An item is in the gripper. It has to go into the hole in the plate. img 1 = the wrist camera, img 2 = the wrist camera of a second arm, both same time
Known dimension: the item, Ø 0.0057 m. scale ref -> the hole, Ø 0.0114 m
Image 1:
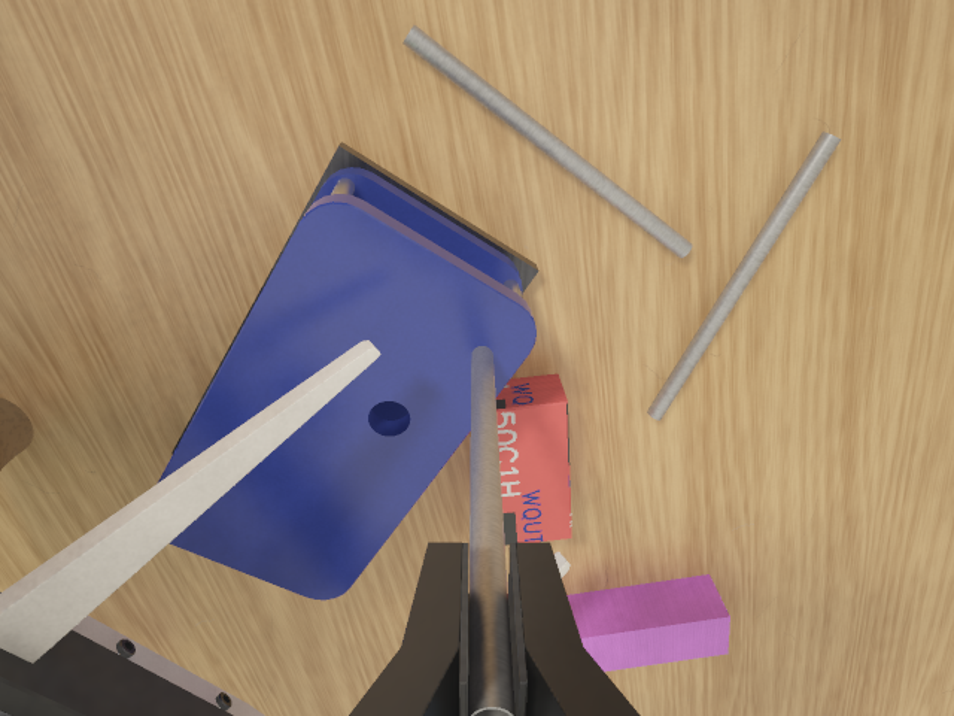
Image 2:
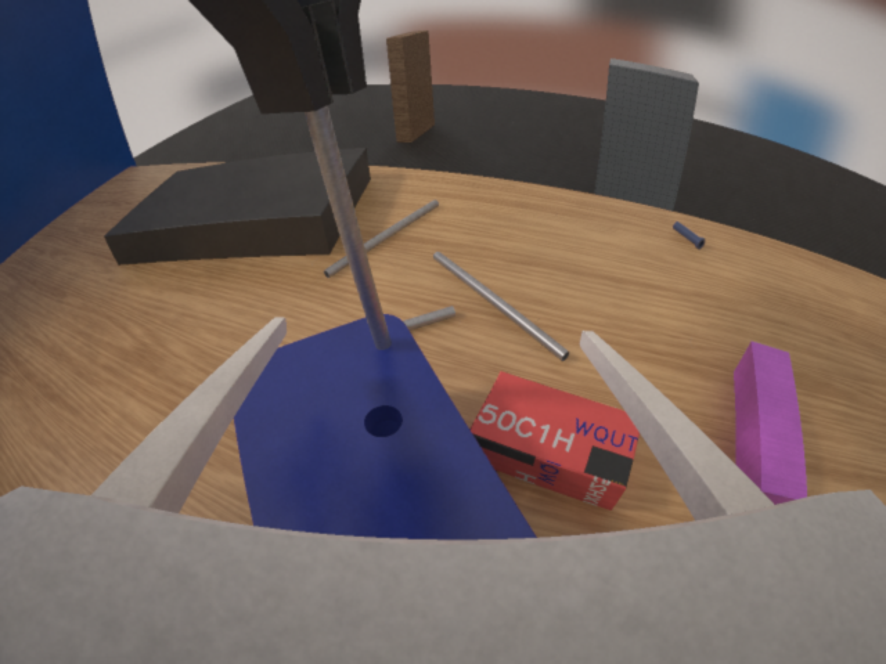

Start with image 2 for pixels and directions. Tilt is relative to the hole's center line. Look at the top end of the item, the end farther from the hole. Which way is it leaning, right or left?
Left

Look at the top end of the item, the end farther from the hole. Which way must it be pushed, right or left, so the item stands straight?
Right

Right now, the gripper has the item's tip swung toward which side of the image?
Right

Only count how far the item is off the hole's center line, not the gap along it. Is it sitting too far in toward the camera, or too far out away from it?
Too far out away from it

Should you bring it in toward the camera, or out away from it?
In toward the camera

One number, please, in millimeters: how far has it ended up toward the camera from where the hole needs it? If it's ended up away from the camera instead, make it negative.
-30.9 mm
